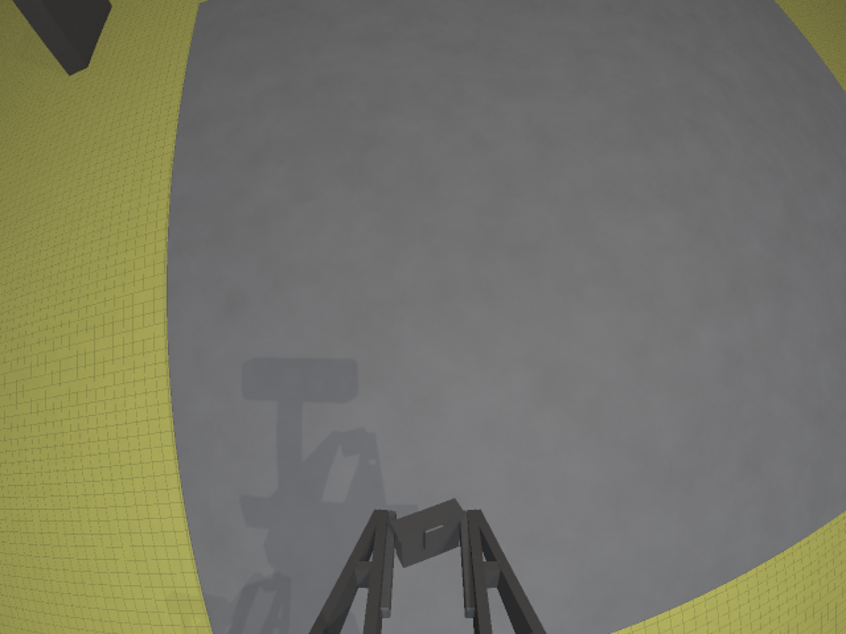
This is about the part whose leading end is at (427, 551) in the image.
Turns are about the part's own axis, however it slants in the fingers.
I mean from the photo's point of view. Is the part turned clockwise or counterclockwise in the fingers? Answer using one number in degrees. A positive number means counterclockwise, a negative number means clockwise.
25
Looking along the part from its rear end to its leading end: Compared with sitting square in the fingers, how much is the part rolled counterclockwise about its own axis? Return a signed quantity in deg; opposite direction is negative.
25
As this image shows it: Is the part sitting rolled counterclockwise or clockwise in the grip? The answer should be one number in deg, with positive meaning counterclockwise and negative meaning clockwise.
25
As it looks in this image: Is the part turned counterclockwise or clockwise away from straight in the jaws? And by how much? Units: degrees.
25° counterclockwise
